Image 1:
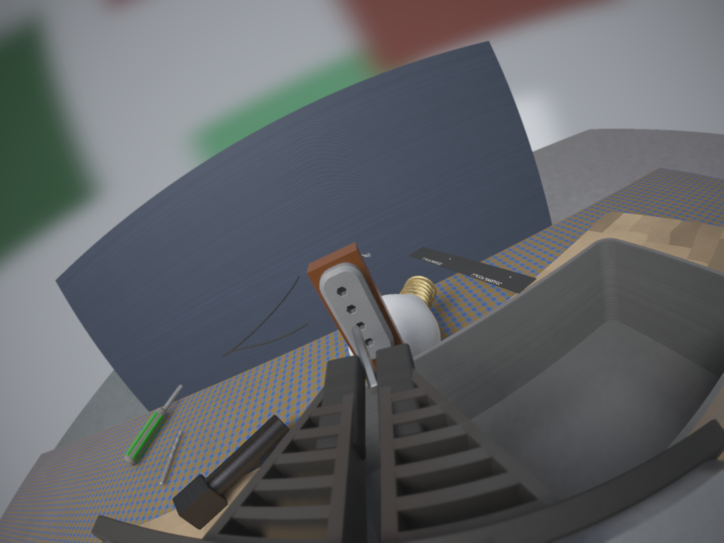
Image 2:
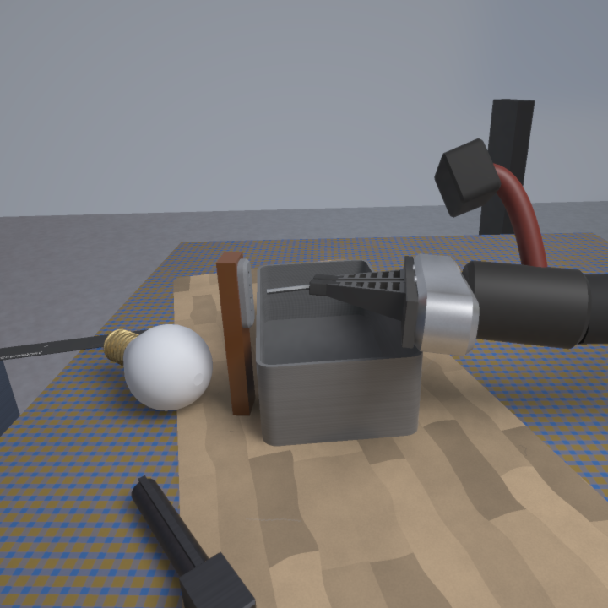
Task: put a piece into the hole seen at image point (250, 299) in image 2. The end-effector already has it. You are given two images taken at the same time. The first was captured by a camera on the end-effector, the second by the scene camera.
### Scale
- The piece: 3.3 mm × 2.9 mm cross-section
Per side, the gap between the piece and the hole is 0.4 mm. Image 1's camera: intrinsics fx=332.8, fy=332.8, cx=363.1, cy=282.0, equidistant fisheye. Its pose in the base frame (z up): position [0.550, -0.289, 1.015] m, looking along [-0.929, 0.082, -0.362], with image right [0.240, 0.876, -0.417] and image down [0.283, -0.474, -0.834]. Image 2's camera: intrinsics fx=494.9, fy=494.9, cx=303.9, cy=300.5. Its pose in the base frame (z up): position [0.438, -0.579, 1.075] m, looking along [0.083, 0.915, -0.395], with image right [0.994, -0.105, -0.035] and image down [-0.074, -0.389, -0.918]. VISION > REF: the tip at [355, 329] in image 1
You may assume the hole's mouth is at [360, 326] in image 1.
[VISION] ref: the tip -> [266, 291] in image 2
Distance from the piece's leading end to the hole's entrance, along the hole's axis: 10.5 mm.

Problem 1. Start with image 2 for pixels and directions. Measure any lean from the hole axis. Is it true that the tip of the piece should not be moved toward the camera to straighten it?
Yes

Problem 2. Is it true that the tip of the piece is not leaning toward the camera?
No

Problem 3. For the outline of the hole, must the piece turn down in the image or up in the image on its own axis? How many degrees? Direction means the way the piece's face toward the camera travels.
Unclear from this view: probably between 3.0° up and 30.0° down. A closer look or another angle would help.

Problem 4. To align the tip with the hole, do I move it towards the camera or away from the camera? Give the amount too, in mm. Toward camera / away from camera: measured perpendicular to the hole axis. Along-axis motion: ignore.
away, 2 mm

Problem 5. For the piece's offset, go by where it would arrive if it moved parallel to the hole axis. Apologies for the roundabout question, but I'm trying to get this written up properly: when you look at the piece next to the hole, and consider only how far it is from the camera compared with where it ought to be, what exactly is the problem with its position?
It's too close to the camera

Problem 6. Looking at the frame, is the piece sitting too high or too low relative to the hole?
Too high

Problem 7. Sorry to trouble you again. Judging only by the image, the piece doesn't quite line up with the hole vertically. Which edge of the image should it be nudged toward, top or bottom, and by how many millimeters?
Bottom, 5 mm

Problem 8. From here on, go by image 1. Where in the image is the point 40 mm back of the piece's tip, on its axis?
[375, 387]

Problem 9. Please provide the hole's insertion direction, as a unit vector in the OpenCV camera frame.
[-0.07, -0.37, 0.93]

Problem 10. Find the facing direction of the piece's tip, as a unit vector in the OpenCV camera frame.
[-0.15, -0.25, 0.96]

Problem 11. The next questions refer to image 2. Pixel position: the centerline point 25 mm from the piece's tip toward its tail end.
[306, 287]

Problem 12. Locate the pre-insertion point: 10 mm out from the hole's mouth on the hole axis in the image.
[266, 299]

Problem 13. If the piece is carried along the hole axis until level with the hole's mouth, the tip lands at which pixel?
[250, 291]

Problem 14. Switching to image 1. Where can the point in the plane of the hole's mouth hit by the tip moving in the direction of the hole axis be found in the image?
[354, 316]

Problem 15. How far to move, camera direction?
5 mm away from the camera.
